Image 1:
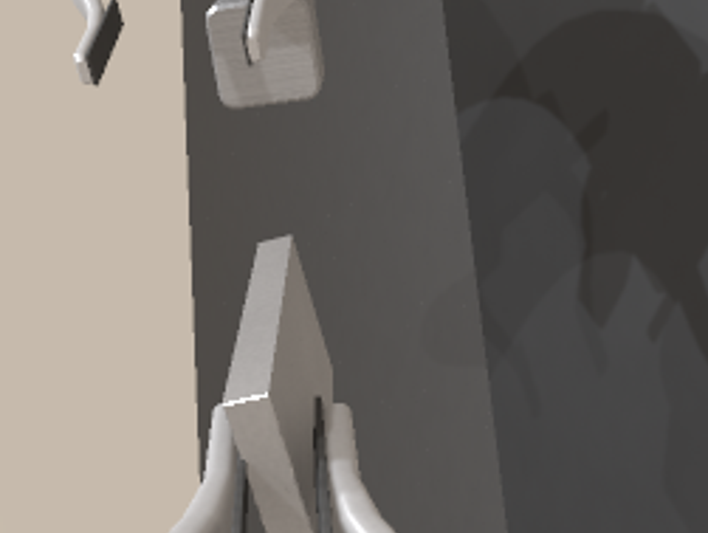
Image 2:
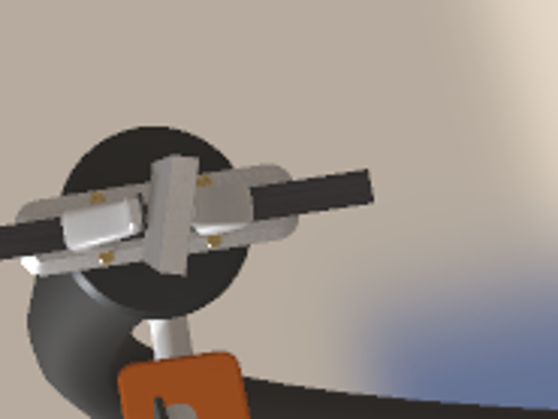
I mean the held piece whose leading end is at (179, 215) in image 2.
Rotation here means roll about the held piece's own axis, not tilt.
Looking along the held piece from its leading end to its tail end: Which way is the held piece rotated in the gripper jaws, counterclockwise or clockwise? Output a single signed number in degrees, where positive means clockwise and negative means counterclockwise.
16.1
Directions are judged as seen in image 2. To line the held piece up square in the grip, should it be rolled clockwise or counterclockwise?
counterclockwise
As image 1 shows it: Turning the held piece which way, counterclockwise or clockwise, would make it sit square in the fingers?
clockwise
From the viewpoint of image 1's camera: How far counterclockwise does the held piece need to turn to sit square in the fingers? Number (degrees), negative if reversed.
-16.1
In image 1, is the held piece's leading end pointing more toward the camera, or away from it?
away
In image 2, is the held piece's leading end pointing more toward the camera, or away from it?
toward
